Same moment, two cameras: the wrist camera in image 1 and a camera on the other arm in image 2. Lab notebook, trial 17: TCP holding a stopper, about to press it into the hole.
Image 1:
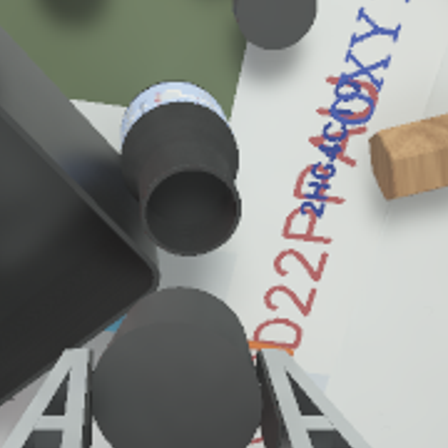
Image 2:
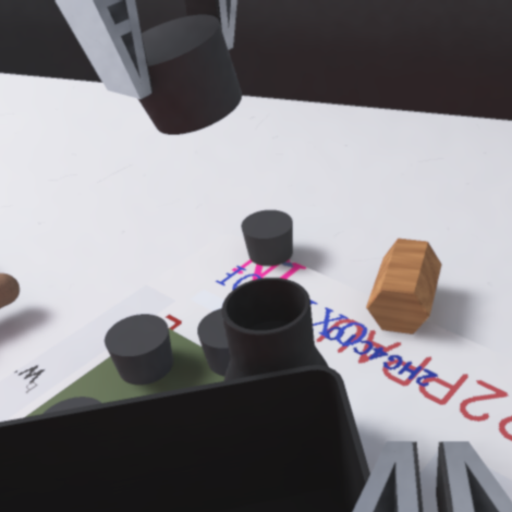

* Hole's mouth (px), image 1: (191, 212)
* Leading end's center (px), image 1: (182, 347)
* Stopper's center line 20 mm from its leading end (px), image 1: (175, 392)
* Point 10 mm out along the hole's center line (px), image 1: (193, 224)
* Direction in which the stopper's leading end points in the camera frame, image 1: [0.15, -0.25, 0.96]
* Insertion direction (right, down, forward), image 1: [0.00, -0.43, 0.90]
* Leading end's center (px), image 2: (198, 109)
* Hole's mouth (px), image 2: (266, 303)
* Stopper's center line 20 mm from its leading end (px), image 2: (171, 50)
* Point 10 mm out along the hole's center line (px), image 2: (263, 284)
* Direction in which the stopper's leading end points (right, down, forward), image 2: [0.25, 0.71, 0.66]
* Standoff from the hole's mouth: 86.9 mm
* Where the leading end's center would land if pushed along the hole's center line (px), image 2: (236, 314)
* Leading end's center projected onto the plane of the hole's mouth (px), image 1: (161, 194)

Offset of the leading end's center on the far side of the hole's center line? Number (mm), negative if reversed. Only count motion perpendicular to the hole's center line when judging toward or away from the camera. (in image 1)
-8.8

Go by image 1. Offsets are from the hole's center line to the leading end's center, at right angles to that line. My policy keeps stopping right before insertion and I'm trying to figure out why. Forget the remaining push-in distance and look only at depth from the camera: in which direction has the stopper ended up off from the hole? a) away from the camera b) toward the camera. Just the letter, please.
b

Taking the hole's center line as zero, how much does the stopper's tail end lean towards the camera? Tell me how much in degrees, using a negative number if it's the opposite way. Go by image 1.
12
